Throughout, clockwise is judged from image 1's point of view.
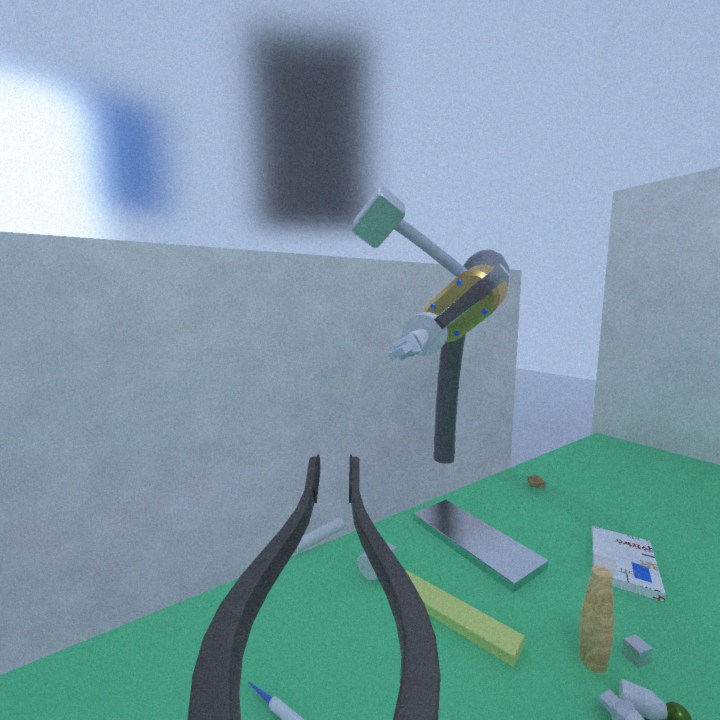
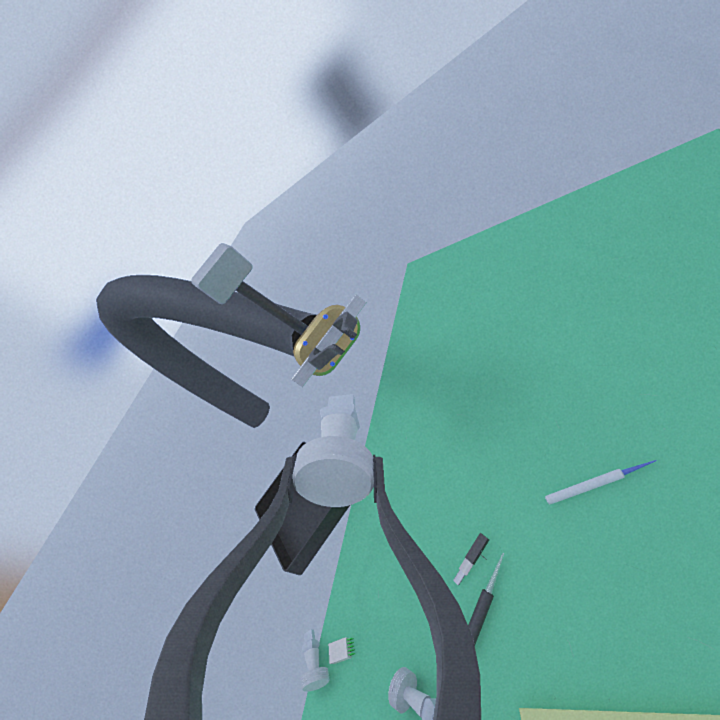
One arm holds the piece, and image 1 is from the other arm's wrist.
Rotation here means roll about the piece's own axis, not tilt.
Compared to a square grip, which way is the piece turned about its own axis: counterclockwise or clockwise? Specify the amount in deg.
Clockwise, 11°
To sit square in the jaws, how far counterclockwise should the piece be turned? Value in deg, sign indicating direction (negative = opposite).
11
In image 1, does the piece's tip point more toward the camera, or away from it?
Toward
